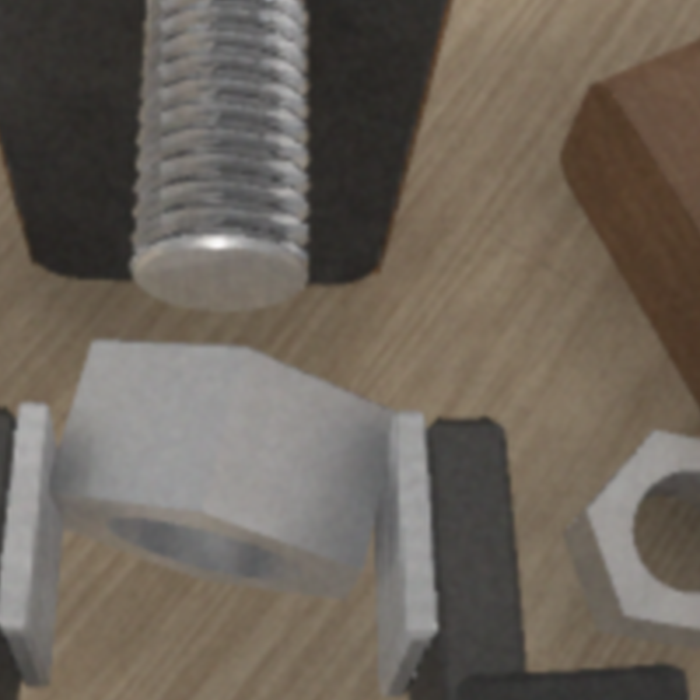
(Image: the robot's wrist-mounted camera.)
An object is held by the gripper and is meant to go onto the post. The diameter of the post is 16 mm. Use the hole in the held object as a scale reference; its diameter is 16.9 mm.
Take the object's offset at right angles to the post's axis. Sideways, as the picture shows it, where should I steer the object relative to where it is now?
Further left

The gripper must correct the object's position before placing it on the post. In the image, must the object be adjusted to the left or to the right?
To the left

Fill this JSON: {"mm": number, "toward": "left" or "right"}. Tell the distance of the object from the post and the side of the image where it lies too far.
{"mm": 2.3, "toward": "right"}

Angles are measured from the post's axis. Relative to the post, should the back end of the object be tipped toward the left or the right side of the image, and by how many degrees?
Toward the right side, 13 degrees

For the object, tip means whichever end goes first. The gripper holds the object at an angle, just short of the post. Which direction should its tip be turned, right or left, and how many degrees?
Left, 13 degrees

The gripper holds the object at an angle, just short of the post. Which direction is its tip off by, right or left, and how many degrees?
Right, 13 degrees

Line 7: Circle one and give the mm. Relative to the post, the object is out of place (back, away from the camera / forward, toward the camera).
Back, away from the camera, 2.9 mm

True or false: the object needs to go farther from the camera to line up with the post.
False
